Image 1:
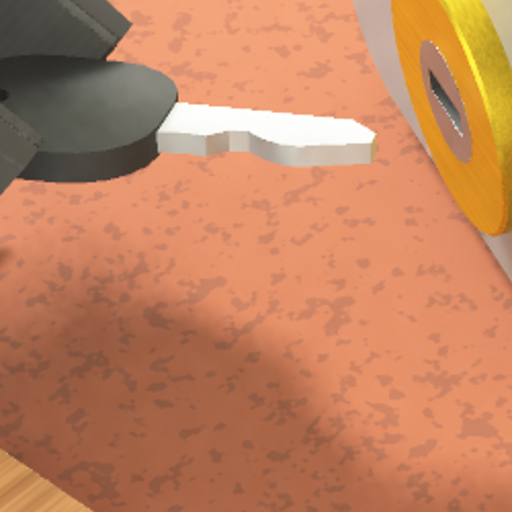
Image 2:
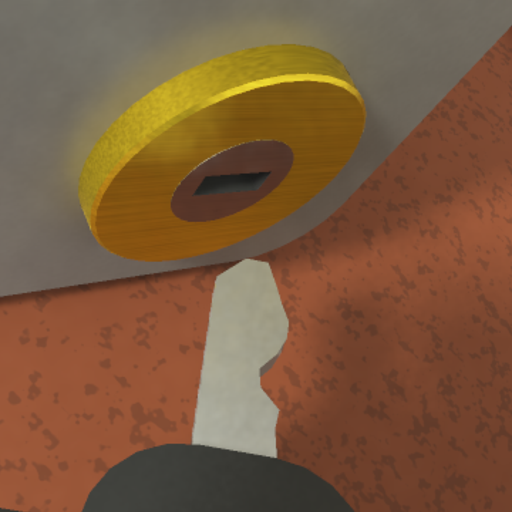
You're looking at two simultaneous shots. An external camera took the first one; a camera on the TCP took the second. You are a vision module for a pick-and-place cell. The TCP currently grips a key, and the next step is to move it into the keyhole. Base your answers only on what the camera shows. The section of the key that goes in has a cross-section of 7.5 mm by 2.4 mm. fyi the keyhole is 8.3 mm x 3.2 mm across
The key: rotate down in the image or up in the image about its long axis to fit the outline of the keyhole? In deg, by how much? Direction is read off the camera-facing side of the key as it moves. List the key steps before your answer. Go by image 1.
Across its tip, its midline runs from [373, 137] to [373, 158]
Matched to the keyhole, that would run from [372, 139] to [374, 156]
So it's rolled about 17° up in the image
Final answer: Down, 17°

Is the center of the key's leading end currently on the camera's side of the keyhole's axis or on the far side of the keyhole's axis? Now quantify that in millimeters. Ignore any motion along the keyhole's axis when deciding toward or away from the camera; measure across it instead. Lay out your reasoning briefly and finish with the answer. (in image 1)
Image 1: tip at [373, 148], keyhole at [445, 101]
Image 2: tip at [254, 268], keyhole at [232, 183]
Let g be the gap along the axis, d the offset away from image 1's camera, and s the offset downward in image 1
s ≈ 2.2 mm
In image 1 it looks 8.6 mm out along the axis: 0.97 g + 0.24 d = 8.6
In image 2 it looks -1.7 mm across the axis (right is positive): -1.0 d + 0.02 s = -1.7
Solving: g = 8.4 mm, d = 1.7 mm
Final answer: Far side, 1.7 mm

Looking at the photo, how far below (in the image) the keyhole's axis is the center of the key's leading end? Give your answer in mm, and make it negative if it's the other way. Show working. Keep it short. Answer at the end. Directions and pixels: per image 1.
Tip at [373, 148], keyhole at [445, 101]
Gap along the axis ≈ 8.5 mm
Pushed straight in, it lands at [449, 123]
Its miss has a component of 21.4 px down in the image
Scale that way ≈ 9.63 px/mm
Offset = 21.4 / 9.63 = 2.2 mm
Final answer: 2.2

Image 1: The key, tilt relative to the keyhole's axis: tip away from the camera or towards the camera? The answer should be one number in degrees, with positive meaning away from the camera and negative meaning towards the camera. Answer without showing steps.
-25

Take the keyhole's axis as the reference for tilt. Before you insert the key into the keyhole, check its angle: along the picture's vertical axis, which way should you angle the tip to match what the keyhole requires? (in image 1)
Up

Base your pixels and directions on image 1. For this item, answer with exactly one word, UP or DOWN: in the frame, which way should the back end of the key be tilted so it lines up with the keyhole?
DOWN
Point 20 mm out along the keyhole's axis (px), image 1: [263, 161]
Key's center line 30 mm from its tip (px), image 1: [87, 120]
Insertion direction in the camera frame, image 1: [0.88, -0.33, 0.35]
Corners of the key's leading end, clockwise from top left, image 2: [246, 258], [268, 262], [263, 277], [241, 273]
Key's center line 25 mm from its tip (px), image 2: [229, 496]
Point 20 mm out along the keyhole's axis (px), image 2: [316, 356]
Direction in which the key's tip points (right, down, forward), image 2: [0.11, -0.81, 0.58]
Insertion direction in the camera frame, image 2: [-0.39, -0.87, 0.29]
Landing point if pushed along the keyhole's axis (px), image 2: [222, 199]
